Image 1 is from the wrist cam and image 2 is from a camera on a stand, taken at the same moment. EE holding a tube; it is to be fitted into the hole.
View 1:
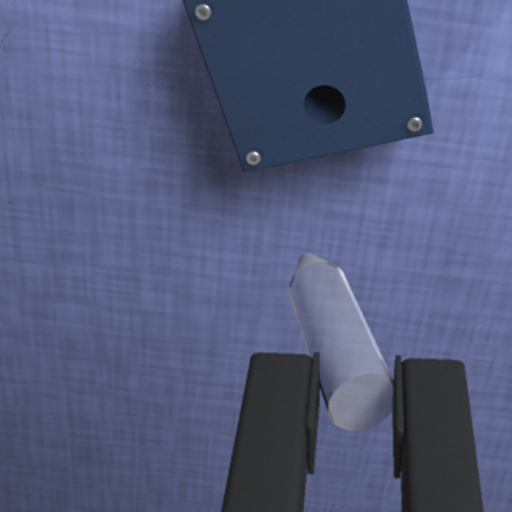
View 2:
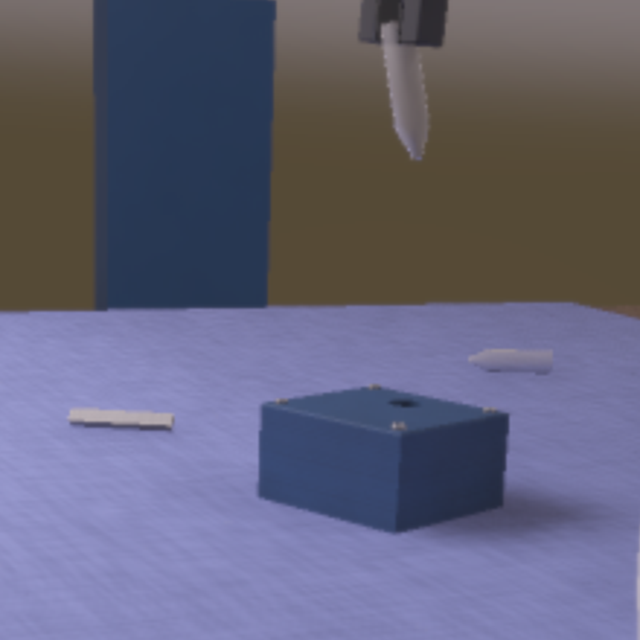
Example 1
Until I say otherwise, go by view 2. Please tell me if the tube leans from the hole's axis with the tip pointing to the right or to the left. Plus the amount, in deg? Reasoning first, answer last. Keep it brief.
Tip at [417, 158]
30 mm back along its center line: [404, 71]
If it were straight, that would be at [422, 68]
The difference has a component of 17.7 px to the left
At about 2.84 px/mm, that's 17.7 / 2.84 = 6.2 mm
Its rear end leans asin(6.2 / 30) = 12° that way, so its tip points to the right
So: right, 12 deg

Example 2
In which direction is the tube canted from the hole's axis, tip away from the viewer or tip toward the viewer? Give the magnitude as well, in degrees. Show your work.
If it were straight, the tube would be seen about 87° from end-on
It's seen about 99° from end-on
Its rear end leans 99 - 87 = 12° away from the viewer, so its tip points toward the viewer
So: toward, 12 deg

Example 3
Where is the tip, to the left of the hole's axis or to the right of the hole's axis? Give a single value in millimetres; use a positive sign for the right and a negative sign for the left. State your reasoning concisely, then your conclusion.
Tip at [417, 158], hole at [406, 403]
Gap along the axis ≈ 87.8 mm
Pushed straight in, it lands at [403, 403]
Its miss has a component of 3.6 px to the left
Scale that way ≈ 2.68 px/mm
Offset = 3.6 / 2.68 = 1.3 mm
So: -1.3

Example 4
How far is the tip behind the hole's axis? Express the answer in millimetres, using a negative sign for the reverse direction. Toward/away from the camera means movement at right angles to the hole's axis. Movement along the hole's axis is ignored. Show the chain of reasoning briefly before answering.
View 2: tip at [417, 158], hole at [406, 403]
View 1: tip at [306, 258], hole at [324, 104]
Let g be the gap along the axis, d the offset away from view 2's camera, and s the offset to the right in view 2
s ≈ -1.3 mm
In view 2 it looks 86.3 mm out along the axis: 0.98 g + 0.18 d = 86.3
In view 1 it looks 0.5 mm across the axis (right is positive): 0.87 d - 0.49 s = 0.5
Solving: g = 88.1 mm, d = -0.2 mm
So: -0.2
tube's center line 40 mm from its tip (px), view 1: [354, 379]
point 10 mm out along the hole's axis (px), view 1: [323, 117]
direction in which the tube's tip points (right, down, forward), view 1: [-0.25, -0.42, 0.87]
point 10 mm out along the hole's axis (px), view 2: [408, 376]
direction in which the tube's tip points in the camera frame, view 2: [0.15, 0.98, 0.13]
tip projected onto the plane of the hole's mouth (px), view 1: [326, 101]

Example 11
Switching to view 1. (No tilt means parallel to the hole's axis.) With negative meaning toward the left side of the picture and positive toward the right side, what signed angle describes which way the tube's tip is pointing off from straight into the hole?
-16°

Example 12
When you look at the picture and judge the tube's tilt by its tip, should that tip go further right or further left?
The tip should go further right.

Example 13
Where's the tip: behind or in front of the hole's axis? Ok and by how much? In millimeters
in front, 1.2 mm

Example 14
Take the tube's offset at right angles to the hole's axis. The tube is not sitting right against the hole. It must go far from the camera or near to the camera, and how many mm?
Far from the camera, by 1.2 mm.
